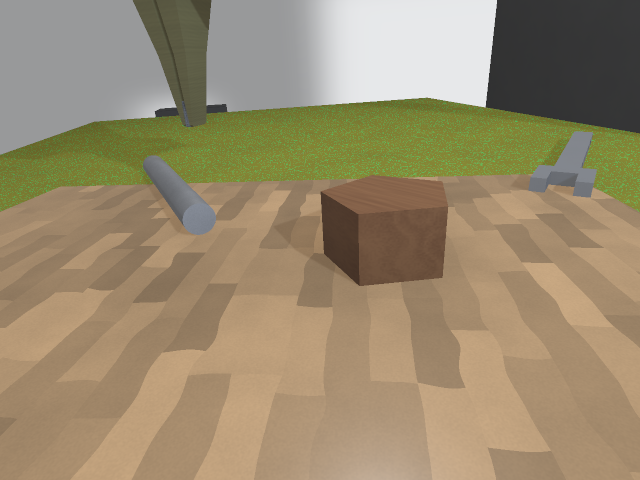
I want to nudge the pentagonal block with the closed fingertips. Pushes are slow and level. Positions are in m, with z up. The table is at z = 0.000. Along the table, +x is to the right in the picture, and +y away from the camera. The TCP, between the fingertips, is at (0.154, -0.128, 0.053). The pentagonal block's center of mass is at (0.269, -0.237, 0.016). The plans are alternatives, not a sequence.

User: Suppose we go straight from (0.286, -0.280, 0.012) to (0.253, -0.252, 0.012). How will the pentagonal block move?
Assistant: It slides, and turns clockwise by about 30° (seen from above).

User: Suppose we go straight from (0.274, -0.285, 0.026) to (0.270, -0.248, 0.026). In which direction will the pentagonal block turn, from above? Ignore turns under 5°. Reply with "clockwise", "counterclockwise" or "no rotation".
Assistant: no rotation
